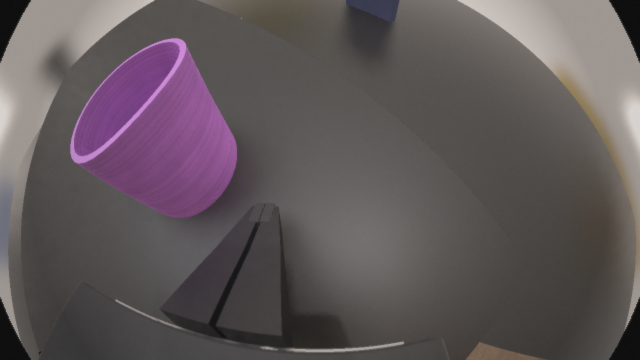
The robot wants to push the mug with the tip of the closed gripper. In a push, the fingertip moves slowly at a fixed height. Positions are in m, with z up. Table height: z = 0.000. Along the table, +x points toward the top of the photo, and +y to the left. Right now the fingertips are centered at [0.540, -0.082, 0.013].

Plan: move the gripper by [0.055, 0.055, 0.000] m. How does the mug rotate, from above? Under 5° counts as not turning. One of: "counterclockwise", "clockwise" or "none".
counterclockwise
